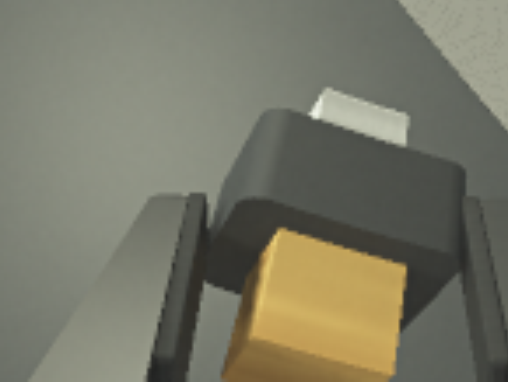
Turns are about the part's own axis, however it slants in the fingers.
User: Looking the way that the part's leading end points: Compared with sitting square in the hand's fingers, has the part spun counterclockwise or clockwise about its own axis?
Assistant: clockwise
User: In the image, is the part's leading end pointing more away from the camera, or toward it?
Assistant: away
